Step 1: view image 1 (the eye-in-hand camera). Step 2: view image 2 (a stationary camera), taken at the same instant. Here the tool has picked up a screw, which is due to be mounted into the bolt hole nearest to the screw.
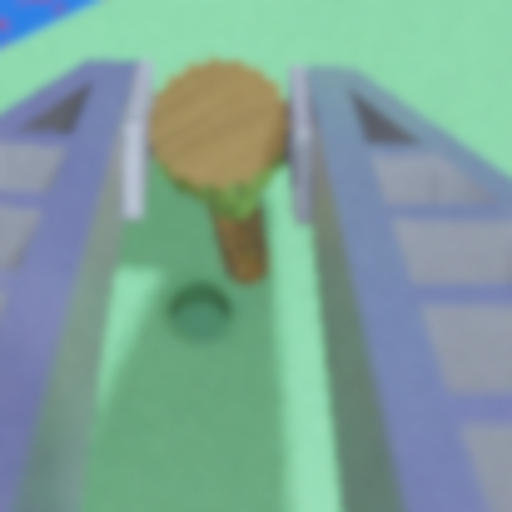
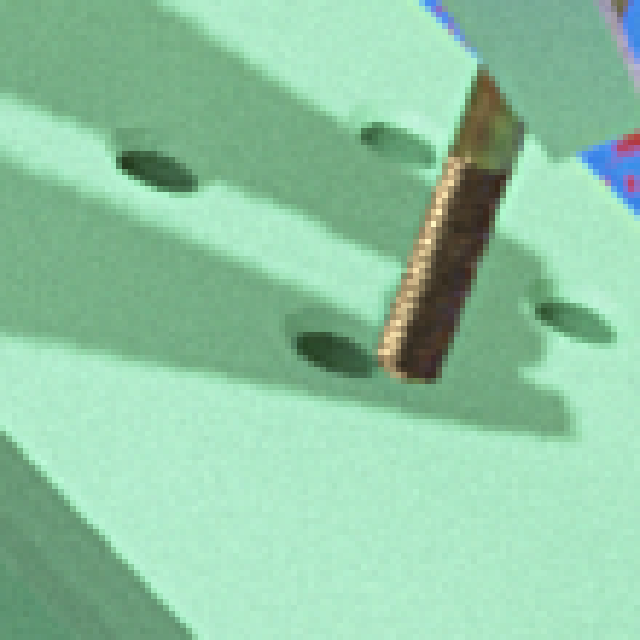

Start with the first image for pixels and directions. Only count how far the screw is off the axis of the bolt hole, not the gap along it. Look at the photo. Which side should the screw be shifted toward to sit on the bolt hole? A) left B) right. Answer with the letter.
A
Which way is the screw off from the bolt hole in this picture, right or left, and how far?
Right, 4.4 mm
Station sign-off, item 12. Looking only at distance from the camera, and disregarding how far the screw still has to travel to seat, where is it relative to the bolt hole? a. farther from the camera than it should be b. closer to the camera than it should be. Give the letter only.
a
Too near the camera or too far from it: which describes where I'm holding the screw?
Too far from it.
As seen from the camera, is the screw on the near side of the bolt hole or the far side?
far
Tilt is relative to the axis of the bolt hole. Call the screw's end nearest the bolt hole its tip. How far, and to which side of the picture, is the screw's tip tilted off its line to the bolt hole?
5.7° to the right
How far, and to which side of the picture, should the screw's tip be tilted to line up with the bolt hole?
5.7° to the left
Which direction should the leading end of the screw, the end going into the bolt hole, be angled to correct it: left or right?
left
